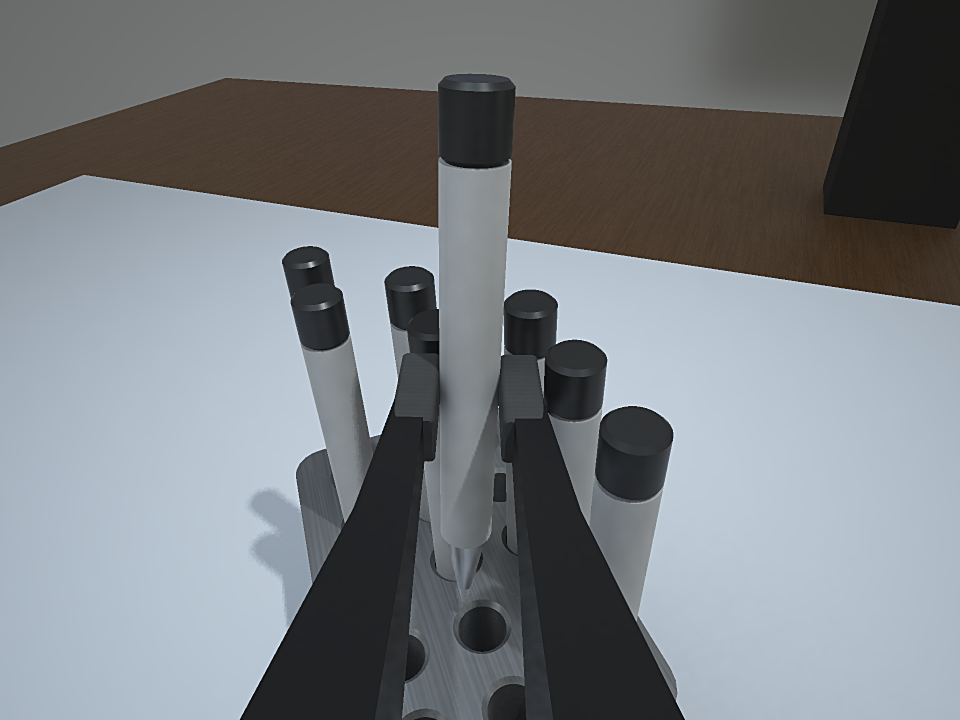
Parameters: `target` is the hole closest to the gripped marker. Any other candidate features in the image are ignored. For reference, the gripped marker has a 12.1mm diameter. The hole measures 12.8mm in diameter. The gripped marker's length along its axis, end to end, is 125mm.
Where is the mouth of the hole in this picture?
(482, 625)

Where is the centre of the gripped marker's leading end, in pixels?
(464, 600)

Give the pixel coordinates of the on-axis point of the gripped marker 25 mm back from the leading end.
(465, 532)

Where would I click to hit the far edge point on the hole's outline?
(480, 603)

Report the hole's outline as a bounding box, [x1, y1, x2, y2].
[458, 603, 506, 649]

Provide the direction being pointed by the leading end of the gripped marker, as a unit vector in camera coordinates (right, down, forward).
[-0.03, 0.85, 0.53]

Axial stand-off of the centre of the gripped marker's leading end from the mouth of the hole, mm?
6.9 mm

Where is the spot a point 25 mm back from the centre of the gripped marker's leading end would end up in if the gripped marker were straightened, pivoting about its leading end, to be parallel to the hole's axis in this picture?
(458, 538)

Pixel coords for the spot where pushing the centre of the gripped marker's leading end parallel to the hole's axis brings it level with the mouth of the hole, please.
(465, 615)

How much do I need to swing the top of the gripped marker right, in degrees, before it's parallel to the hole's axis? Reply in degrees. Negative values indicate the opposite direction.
-4

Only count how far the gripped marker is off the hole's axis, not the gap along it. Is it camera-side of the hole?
No.

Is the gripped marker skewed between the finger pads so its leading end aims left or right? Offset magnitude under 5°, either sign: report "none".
none

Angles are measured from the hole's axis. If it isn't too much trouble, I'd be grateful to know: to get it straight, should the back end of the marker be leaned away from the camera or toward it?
Toward

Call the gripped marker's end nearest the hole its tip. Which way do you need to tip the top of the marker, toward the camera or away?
toward
